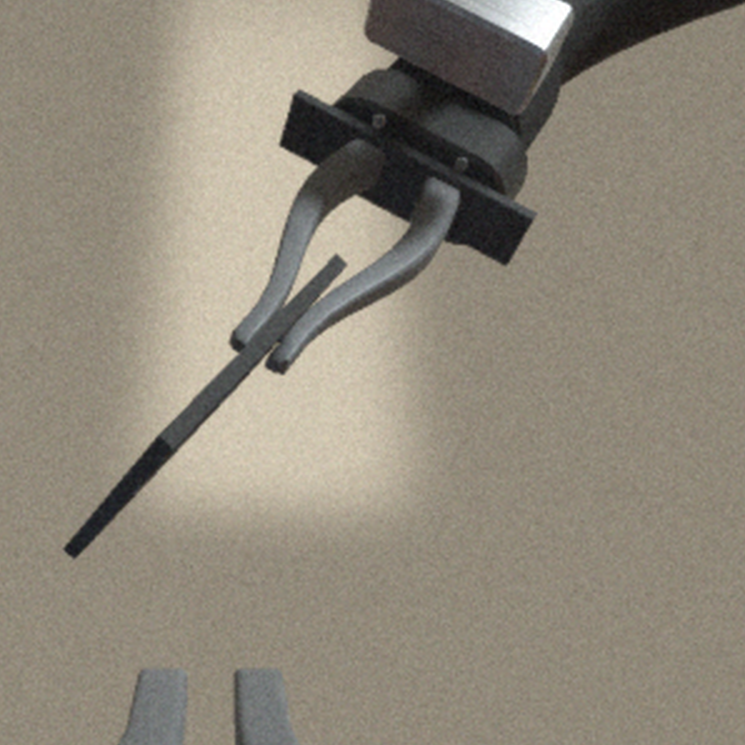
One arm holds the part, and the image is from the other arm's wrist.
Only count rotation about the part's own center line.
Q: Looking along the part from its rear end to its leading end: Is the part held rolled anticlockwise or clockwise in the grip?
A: anticlockwise
